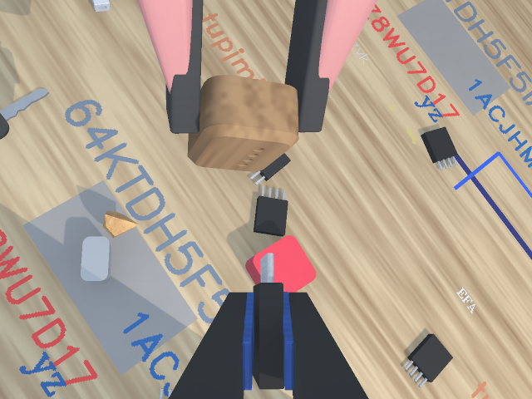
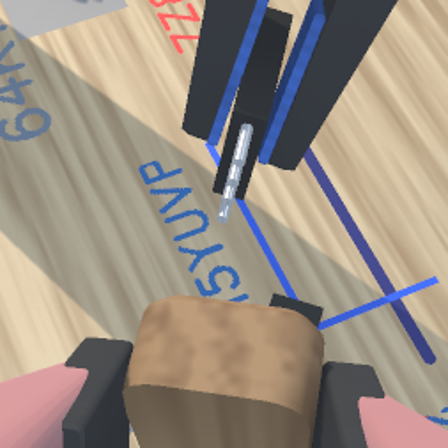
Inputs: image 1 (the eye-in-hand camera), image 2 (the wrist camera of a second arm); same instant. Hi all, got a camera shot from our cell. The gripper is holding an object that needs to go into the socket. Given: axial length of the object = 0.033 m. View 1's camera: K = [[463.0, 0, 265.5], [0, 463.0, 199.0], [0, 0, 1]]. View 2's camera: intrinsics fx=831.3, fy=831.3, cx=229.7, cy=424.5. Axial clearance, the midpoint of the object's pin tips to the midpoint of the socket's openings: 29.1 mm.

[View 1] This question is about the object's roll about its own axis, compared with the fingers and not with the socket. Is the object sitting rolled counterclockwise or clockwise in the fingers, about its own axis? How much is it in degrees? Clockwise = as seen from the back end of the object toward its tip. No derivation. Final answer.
6.0° clockwise
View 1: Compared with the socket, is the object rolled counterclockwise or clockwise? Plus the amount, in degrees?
14.3° counterclockwise
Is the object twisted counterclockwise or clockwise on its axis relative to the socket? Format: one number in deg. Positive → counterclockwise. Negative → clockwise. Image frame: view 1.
14.3
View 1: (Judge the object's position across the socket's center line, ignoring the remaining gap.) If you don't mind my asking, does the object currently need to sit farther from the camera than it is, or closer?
farther
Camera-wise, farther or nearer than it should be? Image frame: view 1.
Nearer
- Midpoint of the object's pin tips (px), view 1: (266, 256)
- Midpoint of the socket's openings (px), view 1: (250, 157)
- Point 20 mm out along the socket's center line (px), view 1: (250, 224)
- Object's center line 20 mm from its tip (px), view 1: (267, 331)
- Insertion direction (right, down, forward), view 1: [0.00, -0.98, 0.22]
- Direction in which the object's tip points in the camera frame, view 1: [0.00, -0.98, 0.22]
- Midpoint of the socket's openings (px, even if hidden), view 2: (219, 352)
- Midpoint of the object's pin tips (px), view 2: (229, 192)
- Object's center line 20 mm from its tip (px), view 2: (251, 106)
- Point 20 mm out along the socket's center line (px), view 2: (242, 250)
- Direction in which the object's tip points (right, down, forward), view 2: [-0.19, 0.89, -0.41]
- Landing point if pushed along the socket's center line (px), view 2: (193, 338)
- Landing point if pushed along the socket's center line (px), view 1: (266, 155)
